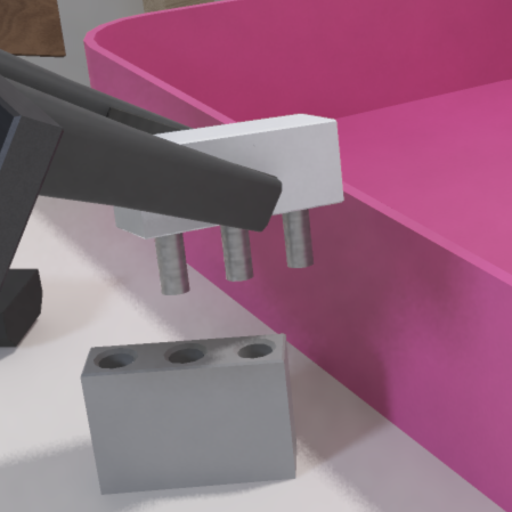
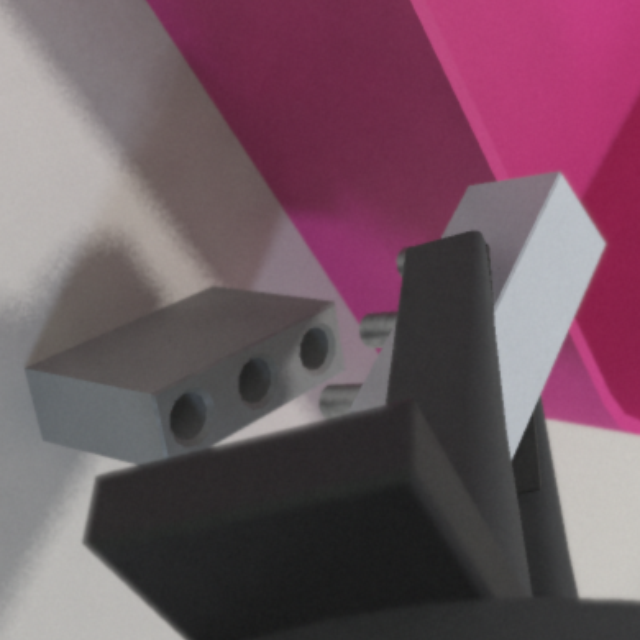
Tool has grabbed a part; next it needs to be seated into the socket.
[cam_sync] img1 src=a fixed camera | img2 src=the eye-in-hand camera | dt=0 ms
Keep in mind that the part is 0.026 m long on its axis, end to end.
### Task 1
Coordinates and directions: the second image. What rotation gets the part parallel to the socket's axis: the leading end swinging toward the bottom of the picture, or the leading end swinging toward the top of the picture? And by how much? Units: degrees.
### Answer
Up, 9 degrees

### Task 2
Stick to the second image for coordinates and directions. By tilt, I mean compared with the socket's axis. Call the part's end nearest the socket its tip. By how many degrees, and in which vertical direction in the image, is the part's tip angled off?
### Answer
9° down

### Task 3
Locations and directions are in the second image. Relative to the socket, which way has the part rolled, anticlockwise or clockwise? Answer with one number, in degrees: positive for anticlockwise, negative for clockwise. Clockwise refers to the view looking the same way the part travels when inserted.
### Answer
30

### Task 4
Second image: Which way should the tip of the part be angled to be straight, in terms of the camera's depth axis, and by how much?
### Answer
Toward the camera, 6°

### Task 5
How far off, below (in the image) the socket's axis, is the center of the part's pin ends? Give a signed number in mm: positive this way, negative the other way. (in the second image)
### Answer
-9.0

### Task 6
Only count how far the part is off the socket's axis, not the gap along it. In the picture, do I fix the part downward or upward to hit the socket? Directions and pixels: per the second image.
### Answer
Fix it downward in the picture.

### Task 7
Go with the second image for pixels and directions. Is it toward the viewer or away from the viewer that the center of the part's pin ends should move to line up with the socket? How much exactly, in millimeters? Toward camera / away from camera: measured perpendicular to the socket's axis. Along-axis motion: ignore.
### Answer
Toward, 7.1 mm

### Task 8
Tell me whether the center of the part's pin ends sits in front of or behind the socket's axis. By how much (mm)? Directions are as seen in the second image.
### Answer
Behind, 7.1 mm
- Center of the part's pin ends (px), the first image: x=240, y=277
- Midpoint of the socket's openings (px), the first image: x=185, y=353
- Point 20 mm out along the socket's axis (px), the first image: x=171, y=249
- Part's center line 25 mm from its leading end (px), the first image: x=224, y=137
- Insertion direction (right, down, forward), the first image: [0.01, 0.90, 0.43]
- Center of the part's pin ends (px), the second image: x=371, y=330
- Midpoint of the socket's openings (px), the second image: x=258, y=381
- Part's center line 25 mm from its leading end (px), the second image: x=525, y=319
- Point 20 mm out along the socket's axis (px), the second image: x=377, y=403
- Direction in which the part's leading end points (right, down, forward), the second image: [-0.78, 0.04, 0.62]
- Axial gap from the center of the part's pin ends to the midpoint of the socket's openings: 11.7 mm
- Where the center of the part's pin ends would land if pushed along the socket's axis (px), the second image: x=305, y=321
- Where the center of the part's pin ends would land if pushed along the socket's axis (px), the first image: x=246, y=336
